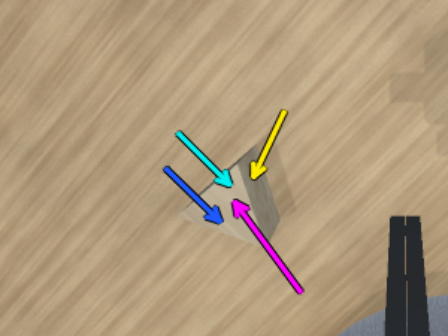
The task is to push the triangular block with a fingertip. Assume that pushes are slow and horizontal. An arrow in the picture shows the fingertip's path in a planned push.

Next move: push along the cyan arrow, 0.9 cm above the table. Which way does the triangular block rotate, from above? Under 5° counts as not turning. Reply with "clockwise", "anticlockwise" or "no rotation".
no rotation
